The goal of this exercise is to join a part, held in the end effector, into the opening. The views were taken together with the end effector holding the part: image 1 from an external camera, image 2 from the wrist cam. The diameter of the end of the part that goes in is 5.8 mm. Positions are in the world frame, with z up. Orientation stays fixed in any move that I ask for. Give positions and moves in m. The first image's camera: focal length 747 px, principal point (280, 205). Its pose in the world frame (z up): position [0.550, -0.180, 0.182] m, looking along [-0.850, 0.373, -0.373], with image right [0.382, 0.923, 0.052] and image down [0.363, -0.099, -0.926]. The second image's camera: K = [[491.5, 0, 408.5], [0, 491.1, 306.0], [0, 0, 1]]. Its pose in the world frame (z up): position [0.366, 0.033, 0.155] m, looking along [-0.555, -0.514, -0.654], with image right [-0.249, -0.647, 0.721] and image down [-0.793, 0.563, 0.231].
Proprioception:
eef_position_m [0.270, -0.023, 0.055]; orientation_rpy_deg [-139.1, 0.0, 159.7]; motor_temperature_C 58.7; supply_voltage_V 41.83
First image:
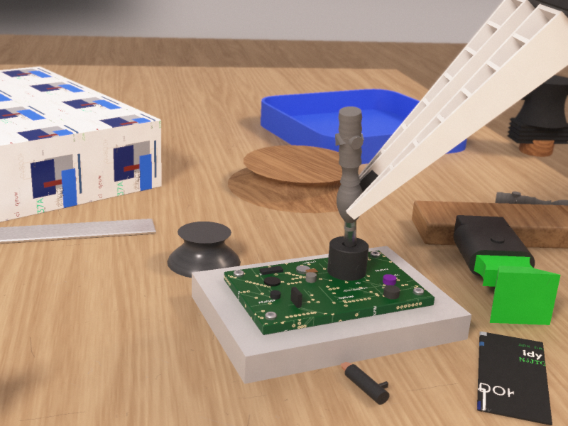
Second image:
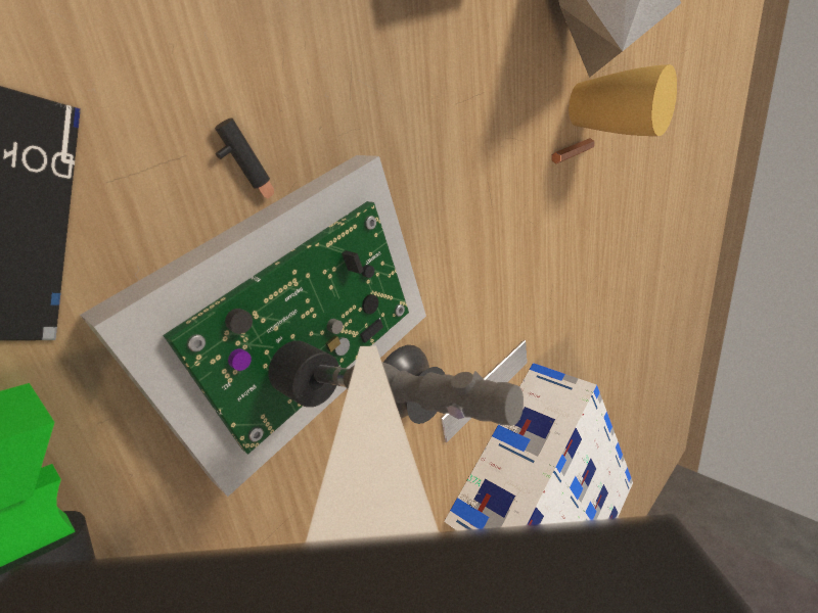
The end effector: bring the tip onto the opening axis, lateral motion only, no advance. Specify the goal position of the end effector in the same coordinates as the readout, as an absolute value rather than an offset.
[0.267, -0.022, 0.055]
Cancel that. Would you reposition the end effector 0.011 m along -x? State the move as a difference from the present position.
[-0.011, 0.000, 0.000]
